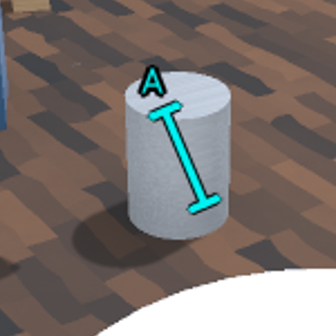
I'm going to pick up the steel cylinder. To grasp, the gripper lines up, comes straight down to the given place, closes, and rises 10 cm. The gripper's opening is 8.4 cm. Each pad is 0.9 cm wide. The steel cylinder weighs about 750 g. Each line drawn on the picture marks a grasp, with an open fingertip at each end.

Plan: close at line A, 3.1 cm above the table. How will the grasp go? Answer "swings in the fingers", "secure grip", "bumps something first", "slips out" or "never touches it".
secure grip
